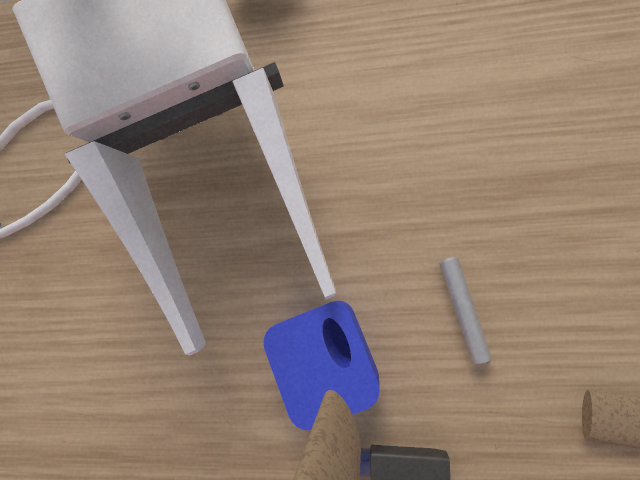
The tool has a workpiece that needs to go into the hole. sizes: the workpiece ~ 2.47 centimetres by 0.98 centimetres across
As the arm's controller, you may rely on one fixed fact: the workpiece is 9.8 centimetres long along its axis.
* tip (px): [341, 427]
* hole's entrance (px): [336, 342]
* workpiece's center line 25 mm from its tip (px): [334, 464]
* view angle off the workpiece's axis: 22°
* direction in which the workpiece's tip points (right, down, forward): [0.13, 0.08, 0.99]
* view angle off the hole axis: 10°
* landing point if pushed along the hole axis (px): [352, 378]
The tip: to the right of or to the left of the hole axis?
right
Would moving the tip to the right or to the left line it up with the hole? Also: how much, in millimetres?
left, 8.1 mm
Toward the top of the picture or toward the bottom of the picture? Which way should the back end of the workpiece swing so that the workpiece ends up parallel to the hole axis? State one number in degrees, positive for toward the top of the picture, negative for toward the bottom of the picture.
2
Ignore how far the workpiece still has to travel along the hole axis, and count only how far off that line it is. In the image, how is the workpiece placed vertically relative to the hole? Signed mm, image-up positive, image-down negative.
-17.0 mm
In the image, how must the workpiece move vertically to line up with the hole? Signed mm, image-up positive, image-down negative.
+17.0 mm
